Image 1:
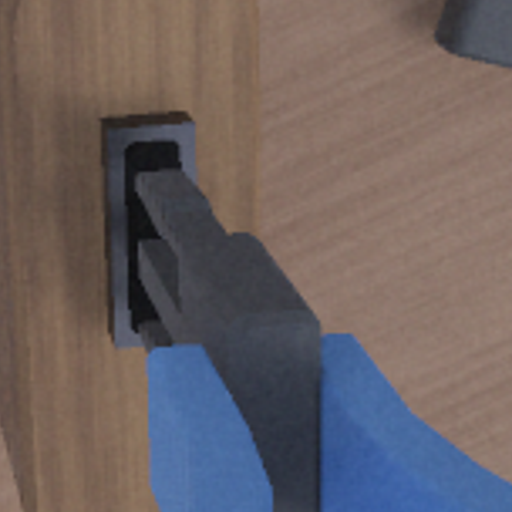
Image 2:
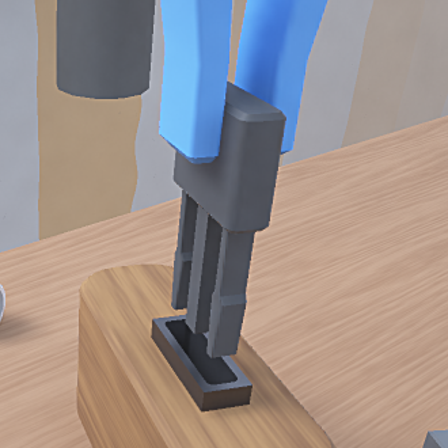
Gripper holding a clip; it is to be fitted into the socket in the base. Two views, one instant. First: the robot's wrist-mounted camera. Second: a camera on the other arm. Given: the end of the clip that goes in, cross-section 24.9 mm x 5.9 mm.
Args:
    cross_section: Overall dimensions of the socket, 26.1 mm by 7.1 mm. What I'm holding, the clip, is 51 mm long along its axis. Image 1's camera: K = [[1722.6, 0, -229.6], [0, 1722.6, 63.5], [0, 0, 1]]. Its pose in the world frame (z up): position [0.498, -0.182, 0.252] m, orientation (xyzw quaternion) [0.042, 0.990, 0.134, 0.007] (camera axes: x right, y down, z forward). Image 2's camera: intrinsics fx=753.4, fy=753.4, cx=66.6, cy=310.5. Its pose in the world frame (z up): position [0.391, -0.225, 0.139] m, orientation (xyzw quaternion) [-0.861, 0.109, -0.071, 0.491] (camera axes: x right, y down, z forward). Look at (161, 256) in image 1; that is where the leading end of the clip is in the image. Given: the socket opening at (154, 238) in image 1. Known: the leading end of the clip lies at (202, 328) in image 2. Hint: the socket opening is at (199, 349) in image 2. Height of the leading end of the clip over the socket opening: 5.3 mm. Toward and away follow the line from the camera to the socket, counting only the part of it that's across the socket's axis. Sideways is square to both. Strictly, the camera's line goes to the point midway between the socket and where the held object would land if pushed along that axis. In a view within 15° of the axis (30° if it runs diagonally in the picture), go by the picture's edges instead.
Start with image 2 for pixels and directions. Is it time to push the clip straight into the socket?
Yes. It's lined up and straight, so push it straight in.
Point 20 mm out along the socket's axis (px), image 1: (191, 300)
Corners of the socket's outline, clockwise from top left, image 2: (162, 321), (191, 318), (240, 381), (208, 385)
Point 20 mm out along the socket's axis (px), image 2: (209, 269)
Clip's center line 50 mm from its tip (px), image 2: (230, 98)
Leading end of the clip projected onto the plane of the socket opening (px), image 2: (199, 348)
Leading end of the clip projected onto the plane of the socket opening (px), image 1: (152, 240)
